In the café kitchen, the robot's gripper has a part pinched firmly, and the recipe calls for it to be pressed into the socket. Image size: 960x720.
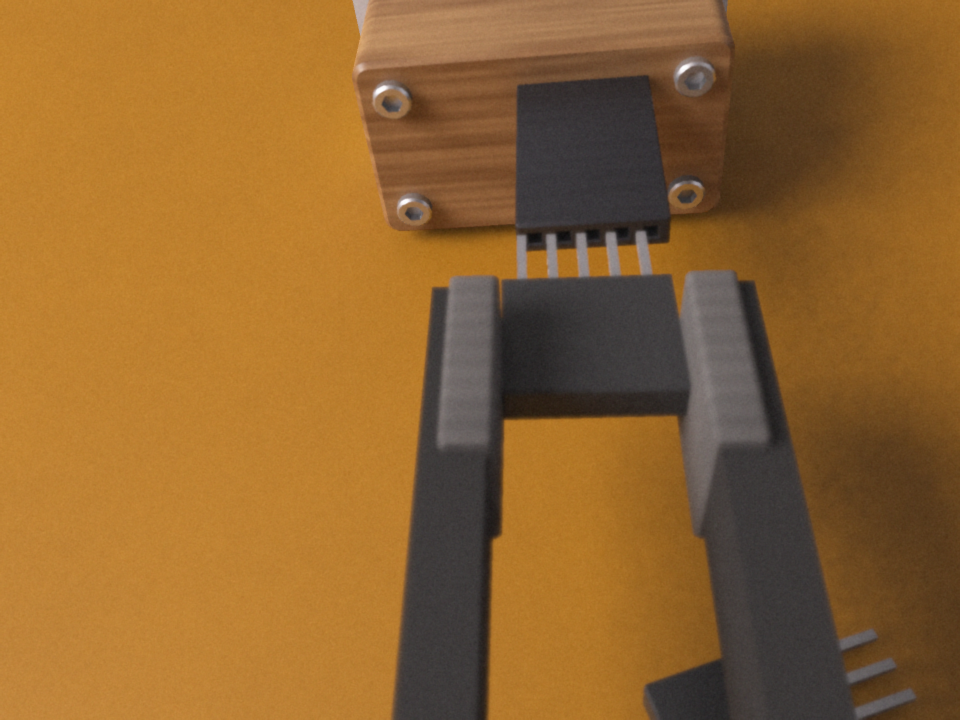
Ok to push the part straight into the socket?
No. Twist the part 3° counterclockwise, as seen from its rear end. Shift the part 0.1 cm right and 0.2 cm away from the camera. Then slide it straight in.

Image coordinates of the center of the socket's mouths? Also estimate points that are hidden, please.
(592, 235)

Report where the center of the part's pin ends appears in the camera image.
(580, 236)

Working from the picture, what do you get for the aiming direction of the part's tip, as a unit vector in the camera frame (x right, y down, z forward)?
[0.02, -0.73, 0.68]

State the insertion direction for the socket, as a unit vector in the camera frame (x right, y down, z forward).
[0.03, -0.75, 0.66]

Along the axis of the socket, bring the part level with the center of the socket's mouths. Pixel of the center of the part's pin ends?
(580, 223)

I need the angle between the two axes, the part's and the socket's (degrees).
2
